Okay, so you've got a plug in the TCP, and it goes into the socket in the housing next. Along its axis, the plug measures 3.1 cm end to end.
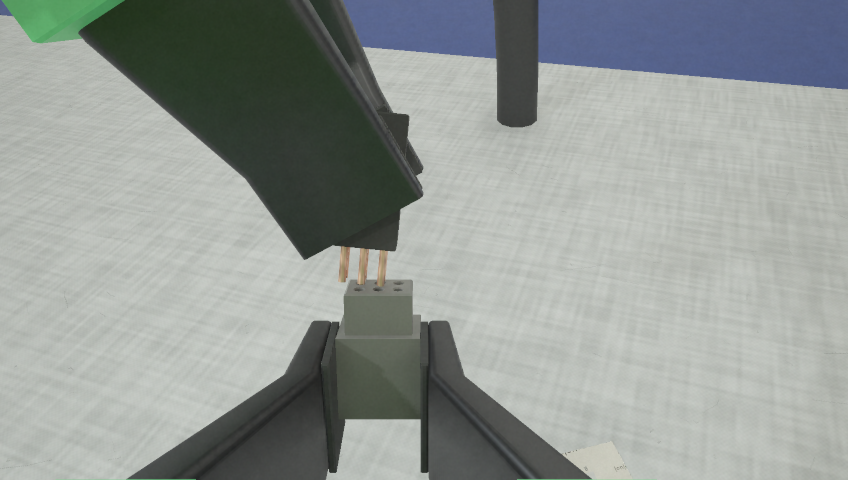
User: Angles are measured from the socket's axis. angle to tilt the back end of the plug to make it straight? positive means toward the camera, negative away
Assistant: +4°
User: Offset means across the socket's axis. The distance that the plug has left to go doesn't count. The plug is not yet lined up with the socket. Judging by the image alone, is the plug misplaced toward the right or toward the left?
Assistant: Toward the left
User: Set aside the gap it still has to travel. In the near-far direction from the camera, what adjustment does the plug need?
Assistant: Move it nearer the camera.
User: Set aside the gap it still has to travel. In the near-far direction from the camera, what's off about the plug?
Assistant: It's too far from the camera.
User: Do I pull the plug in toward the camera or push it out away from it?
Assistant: Pull it in toward the camera, 0.9 mm.
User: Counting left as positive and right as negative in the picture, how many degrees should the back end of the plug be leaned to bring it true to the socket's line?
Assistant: 6°
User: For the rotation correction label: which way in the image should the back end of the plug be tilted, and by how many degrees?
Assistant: Left, 6°
